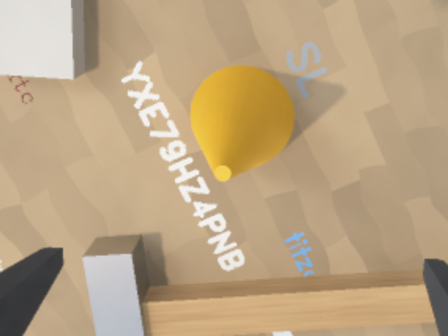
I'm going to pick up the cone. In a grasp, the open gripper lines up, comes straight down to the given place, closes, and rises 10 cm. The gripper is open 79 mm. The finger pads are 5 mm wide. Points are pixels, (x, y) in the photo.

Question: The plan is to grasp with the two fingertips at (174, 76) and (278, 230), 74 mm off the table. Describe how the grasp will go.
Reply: It's held firmly, and lifts cleanly.
